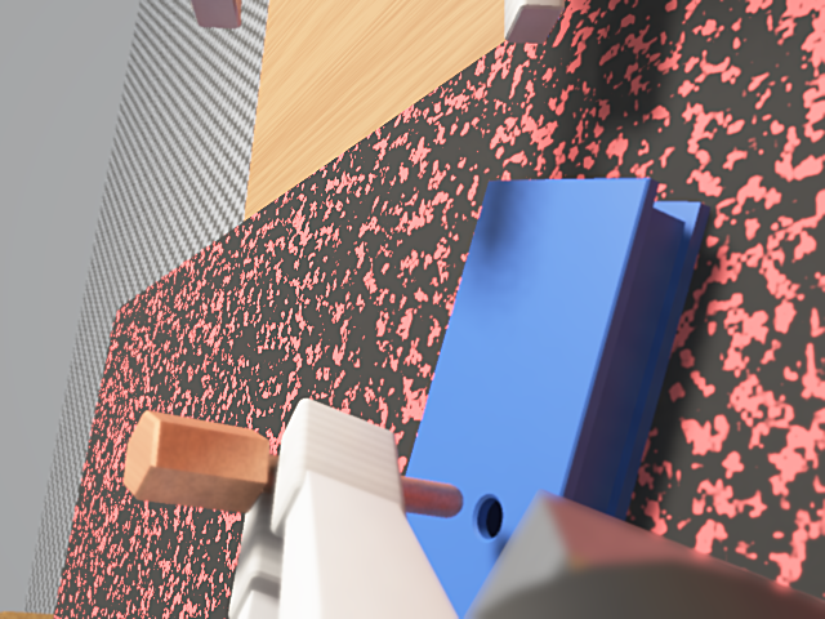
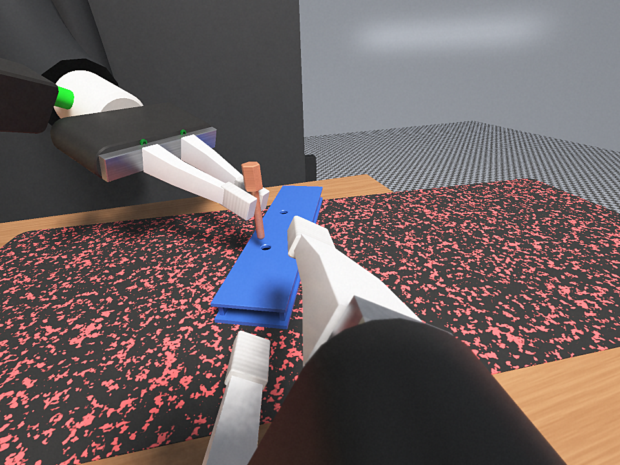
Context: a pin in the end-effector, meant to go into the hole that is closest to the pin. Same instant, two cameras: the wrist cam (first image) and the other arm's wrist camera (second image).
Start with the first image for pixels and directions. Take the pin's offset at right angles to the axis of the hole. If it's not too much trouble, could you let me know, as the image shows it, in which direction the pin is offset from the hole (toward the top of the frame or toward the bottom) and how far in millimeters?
Toward the top of the frame, 1.7 mm
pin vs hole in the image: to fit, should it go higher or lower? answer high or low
low
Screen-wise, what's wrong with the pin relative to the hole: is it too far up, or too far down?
It's too far up on the screen.
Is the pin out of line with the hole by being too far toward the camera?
Yes
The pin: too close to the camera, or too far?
Too close
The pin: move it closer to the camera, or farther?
Farther
